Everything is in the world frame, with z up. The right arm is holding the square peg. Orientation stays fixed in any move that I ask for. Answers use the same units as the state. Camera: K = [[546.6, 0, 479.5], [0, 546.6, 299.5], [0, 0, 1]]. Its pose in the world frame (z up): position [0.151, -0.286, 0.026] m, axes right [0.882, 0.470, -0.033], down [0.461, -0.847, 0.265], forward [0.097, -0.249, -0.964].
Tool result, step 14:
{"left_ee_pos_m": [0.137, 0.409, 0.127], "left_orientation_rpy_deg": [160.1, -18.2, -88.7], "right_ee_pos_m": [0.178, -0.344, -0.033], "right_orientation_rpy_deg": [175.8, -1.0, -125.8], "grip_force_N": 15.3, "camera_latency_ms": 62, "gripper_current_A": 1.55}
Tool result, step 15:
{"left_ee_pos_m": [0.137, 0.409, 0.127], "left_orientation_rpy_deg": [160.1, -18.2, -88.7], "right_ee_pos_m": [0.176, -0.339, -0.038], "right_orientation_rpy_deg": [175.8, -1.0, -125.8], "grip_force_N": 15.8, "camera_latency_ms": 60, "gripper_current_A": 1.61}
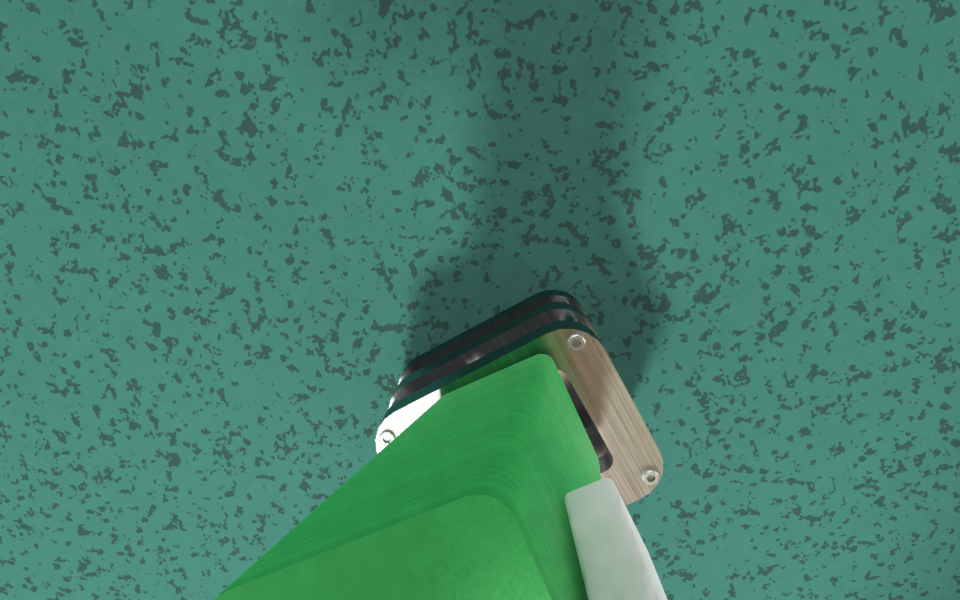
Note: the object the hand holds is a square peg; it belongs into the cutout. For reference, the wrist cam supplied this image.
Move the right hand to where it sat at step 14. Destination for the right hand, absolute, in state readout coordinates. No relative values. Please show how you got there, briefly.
Now at [0.176, -0.339, -0.038]
Move by [0.002, -0.005, 0.005]
x: 0.176 + 0.002 = 0.178
y: -0.339 - 0.005 = -0.344
z: -0.038 + 0.005 = -0.033
Answer: [0.178, -0.344, -0.033]
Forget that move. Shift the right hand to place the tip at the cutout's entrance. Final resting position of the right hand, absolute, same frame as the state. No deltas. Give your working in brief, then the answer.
Now at [0.176, -0.339, -0.038]
Move by [0.007, -0.003, -0.005]
x: 0.176 + 0.007 = 0.183
y: -0.339 - 0.003 = -0.342
z: -0.038 - 0.005 = -0.043
Answer: [0.183, -0.342, -0.043]
